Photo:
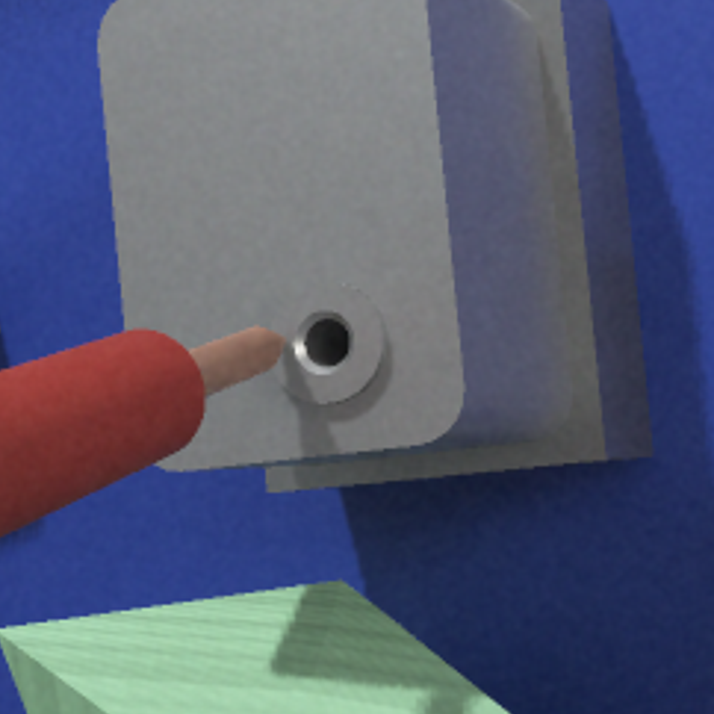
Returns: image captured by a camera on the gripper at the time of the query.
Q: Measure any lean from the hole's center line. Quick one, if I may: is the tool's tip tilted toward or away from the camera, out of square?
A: Away

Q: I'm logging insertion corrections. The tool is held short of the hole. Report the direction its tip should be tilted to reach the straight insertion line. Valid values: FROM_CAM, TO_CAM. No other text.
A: TO_CAM

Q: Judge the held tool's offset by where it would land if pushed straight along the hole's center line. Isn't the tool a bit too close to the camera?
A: No

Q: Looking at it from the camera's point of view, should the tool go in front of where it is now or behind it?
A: front

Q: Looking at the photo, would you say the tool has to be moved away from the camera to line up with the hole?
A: No

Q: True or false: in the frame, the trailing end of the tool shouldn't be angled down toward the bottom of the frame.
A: True

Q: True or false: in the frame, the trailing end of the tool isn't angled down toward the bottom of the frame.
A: False
